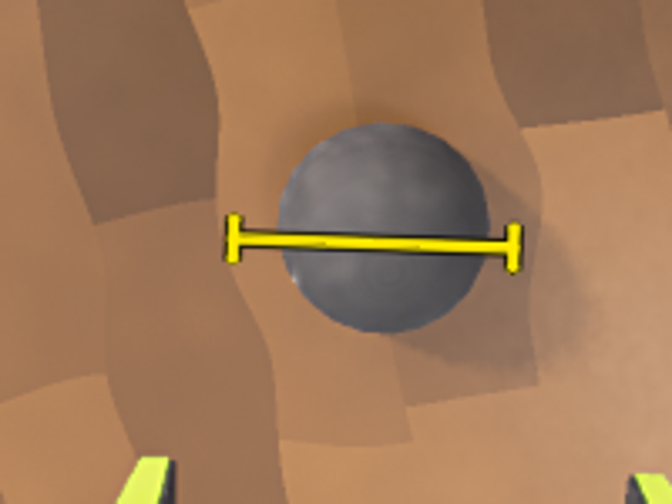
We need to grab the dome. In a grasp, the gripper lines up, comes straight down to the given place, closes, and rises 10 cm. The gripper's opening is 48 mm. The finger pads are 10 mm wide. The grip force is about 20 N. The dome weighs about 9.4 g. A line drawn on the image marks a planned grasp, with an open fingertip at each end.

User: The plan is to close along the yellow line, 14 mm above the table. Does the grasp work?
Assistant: No
